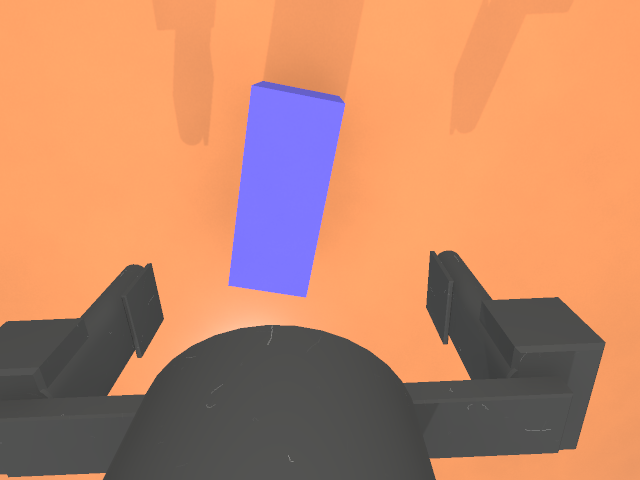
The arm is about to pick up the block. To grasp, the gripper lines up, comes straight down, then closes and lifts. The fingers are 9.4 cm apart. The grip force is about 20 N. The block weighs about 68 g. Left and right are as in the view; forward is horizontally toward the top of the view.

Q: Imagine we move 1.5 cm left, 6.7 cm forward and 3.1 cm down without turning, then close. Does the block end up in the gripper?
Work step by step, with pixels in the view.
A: Open fingertips: [115, 80] and [381, 69]
Their height above the table: 1.6 cm
Way in: clear.
The fingers overlap it by 1.7 cm from their tips.
Width at the pads: 3.0 cm
Once gripped, the pads press on it head-on.
Weight: about 68 g
Center of mass: [284, 189], 3.6 cm horizontally from the middle of where it's gripped
The pads can hold that.
Answer: Yes.
